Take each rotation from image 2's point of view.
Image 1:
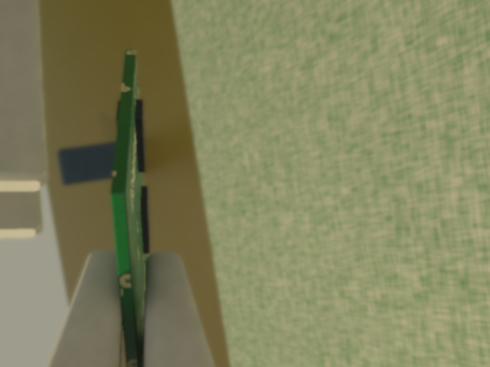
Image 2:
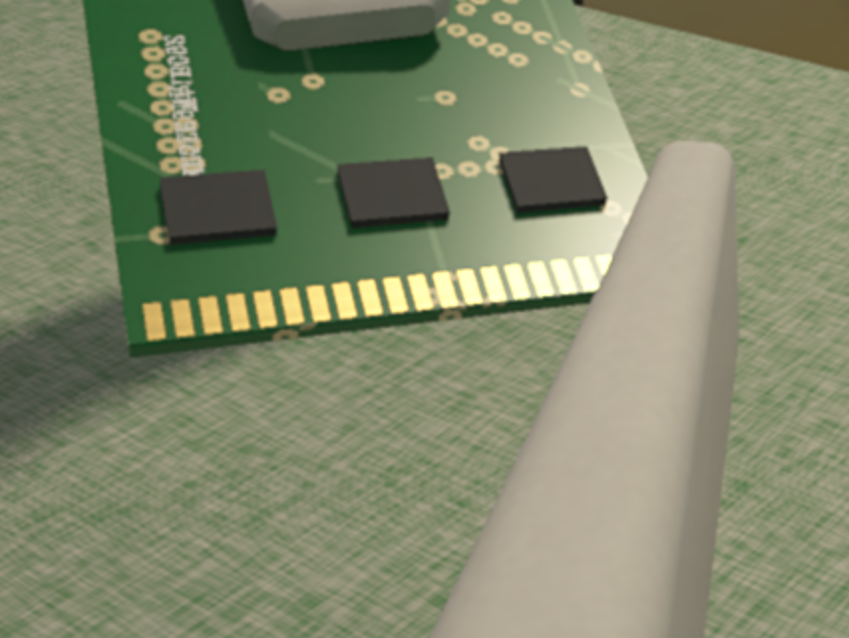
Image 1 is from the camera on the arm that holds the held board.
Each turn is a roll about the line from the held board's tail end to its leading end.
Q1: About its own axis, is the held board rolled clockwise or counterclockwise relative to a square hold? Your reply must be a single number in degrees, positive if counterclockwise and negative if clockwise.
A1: -5
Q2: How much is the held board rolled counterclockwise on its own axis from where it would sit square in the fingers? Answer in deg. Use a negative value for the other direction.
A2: -5
